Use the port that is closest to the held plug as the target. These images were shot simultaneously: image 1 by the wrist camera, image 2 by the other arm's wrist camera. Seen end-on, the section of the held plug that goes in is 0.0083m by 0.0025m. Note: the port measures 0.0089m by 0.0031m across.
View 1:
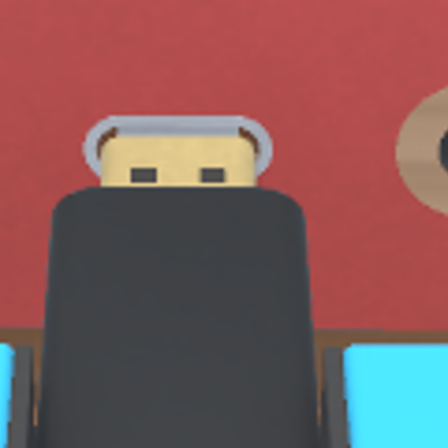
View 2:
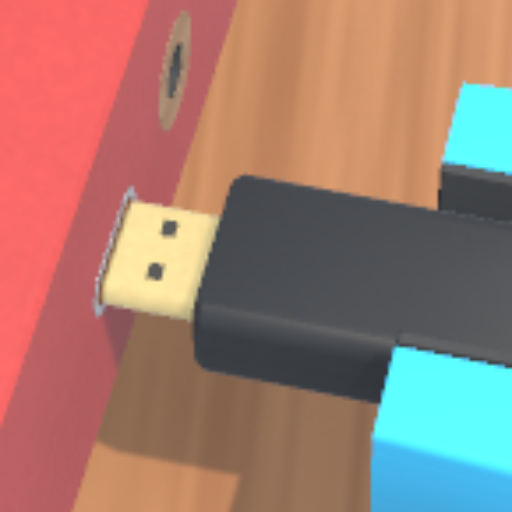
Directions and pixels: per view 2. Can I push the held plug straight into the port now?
Yes. It's lined up and straight, so push it straight in.
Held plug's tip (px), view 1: [178, 151]
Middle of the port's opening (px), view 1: [178, 149]
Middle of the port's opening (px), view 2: [114, 250]
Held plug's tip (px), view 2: [116, 251]
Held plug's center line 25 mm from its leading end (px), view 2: [473, 319]
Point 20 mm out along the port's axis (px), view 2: [399, 304]
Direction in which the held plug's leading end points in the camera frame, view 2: [-0.97, -0.19, 0.12]
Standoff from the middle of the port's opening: 0 mm
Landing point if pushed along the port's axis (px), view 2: [114, 251]
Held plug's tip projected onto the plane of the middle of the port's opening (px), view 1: [178, 150]
